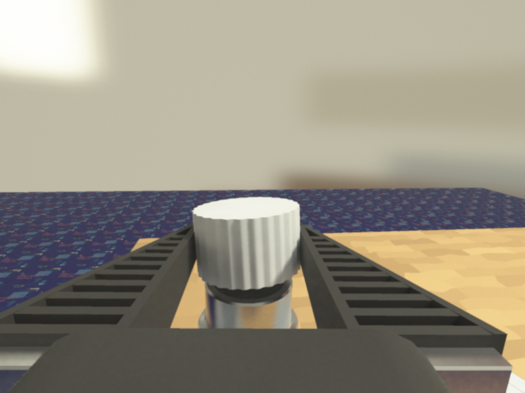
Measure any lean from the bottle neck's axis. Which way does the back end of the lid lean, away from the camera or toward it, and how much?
Away from the camera, 5 degrees.
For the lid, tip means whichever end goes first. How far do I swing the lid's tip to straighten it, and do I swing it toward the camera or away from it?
5°, away from the camera
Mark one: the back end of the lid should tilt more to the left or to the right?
right
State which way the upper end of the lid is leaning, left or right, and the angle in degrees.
Left, 4 degrees
